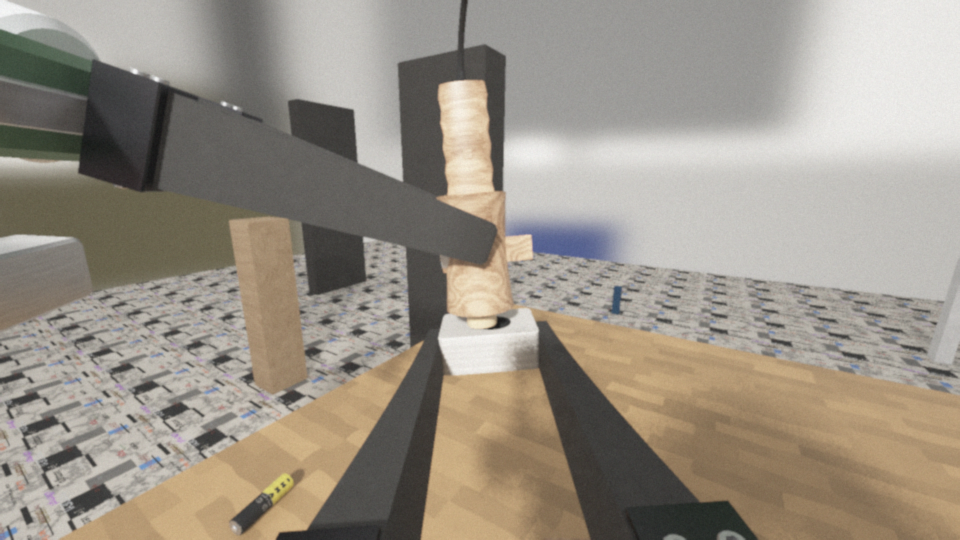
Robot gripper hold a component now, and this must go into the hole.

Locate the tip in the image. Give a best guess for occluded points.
(482, 324)
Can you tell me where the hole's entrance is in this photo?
(493, 322)
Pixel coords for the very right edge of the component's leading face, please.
(496, 322)
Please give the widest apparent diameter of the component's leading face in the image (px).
28 px
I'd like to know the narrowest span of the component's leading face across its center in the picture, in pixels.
8 px
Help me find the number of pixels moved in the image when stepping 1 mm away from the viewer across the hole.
0.9
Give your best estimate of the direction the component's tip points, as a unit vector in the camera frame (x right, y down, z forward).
[0.08, 0.98, 0.16]
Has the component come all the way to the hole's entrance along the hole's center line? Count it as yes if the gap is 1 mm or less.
yes
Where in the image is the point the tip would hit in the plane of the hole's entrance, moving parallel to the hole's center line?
(482, 325)
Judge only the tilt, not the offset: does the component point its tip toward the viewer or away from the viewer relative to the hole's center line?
toward
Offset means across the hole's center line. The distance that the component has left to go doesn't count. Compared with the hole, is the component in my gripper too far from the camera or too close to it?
It's too close to the camera.
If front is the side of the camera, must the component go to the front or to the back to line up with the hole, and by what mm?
To the back, 3 mm.
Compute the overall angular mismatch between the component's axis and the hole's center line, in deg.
5 deg
